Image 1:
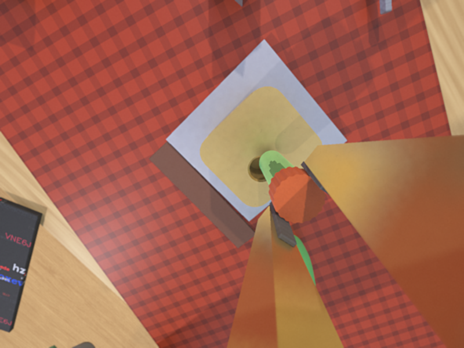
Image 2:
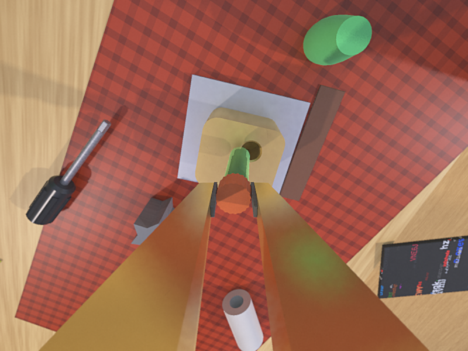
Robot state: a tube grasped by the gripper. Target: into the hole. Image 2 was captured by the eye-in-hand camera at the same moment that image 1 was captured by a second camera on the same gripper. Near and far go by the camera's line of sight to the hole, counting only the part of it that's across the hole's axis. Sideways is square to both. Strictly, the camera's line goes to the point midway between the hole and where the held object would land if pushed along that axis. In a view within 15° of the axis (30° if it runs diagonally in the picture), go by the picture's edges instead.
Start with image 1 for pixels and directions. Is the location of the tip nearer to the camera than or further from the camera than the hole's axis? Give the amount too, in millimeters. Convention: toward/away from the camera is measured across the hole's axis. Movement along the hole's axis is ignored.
4.2 mm nearer
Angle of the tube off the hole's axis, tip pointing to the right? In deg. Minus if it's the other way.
-2
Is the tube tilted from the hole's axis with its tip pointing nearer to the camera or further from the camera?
Further
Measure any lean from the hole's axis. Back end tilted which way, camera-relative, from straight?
Toward the camera.
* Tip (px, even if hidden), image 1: (271, 162)
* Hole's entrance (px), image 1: (261, 168)
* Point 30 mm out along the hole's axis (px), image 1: (267, 185)
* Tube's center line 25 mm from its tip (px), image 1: (279, 173)
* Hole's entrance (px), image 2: (250, 151)
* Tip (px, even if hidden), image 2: (239, 155)
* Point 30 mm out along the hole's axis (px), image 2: (252, 167)
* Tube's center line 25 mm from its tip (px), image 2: (237, 170)
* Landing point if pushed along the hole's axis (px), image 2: (239, 151)
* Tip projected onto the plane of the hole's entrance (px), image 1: (269, 158)
